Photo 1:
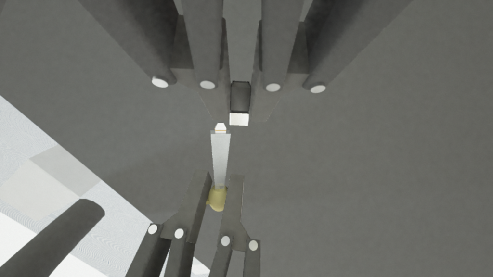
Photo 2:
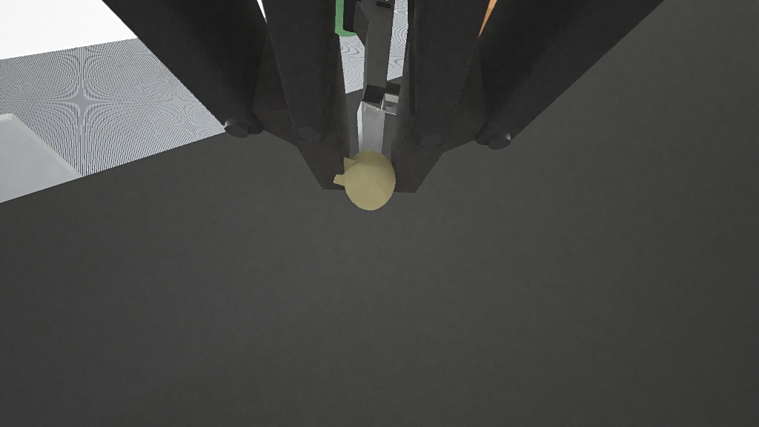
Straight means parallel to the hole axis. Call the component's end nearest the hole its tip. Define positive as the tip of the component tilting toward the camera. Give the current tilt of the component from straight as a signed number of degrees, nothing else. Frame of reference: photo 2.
-6

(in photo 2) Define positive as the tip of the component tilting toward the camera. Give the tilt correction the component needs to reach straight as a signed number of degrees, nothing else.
6

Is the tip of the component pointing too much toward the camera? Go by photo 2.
No

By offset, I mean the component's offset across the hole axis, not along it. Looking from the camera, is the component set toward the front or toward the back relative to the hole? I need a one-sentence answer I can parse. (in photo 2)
It is set toward the front.

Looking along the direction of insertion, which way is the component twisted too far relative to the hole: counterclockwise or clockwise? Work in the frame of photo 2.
clockwise

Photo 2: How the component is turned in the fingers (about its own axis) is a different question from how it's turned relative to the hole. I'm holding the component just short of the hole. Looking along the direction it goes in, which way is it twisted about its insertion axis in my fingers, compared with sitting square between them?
Clockwise

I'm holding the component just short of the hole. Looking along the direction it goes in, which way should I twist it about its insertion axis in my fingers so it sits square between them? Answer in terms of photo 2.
Counterclockwise

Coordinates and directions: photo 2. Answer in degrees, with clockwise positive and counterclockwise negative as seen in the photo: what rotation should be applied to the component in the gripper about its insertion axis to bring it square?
-19°

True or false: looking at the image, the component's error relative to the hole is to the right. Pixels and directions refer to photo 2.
False

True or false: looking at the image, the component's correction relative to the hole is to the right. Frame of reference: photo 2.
True

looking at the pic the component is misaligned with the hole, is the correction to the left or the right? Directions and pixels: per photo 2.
to the right
